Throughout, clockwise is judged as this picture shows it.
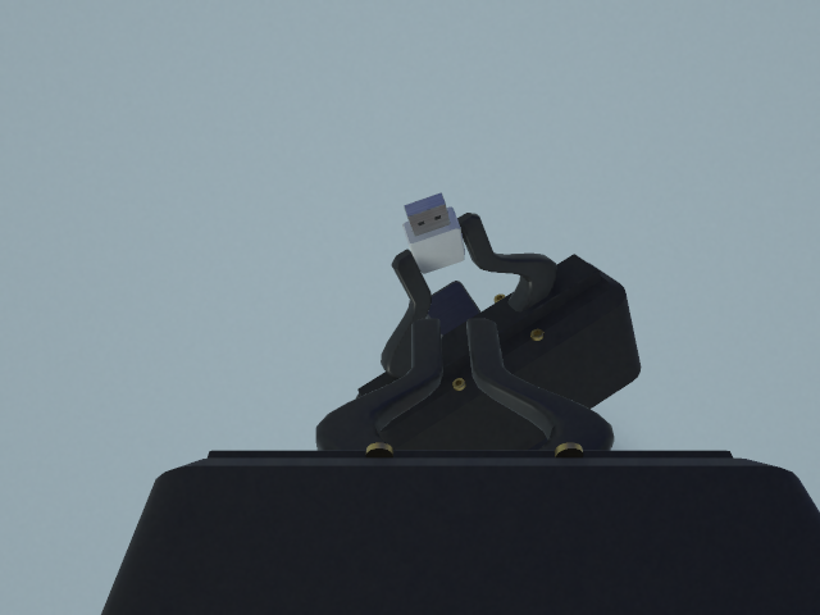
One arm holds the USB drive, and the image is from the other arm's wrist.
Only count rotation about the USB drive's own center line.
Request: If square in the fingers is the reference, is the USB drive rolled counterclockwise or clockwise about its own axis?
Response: clockwise
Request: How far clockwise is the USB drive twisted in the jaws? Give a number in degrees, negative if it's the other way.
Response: 15
